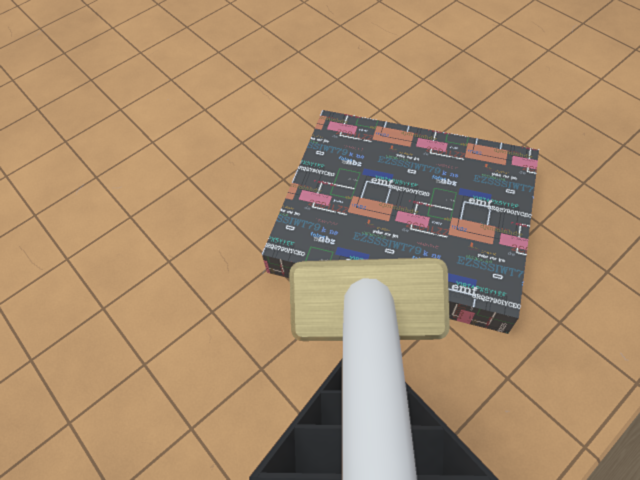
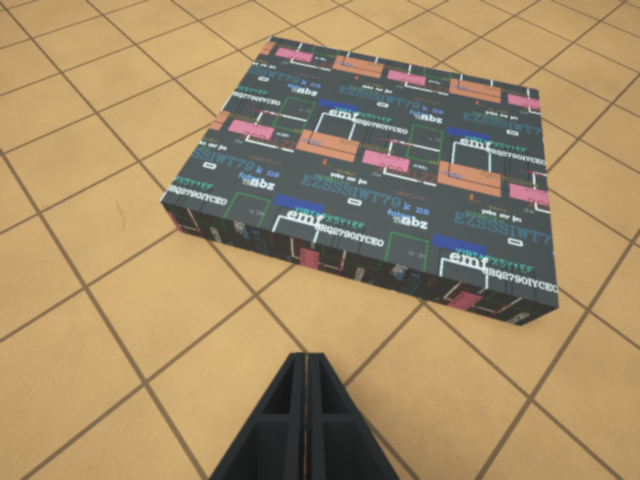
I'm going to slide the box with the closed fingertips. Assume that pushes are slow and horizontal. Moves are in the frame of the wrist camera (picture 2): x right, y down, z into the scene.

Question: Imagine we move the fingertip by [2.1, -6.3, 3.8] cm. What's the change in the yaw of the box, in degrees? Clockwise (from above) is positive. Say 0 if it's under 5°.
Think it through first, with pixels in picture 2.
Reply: The push goes from [306, 373] to [359, 188].
In picture 2, it goes mostly up.
The center of mass is at [373, 154].
The push's line passes through the center of mass.
Pushing up, through the center of mass, slides it with almost no turn.
Answer: 0
